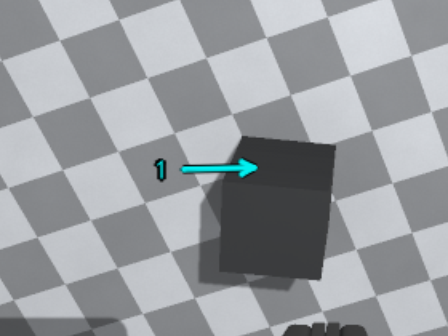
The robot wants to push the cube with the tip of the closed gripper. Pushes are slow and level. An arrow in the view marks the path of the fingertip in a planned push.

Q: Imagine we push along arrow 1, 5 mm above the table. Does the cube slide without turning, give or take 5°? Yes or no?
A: No
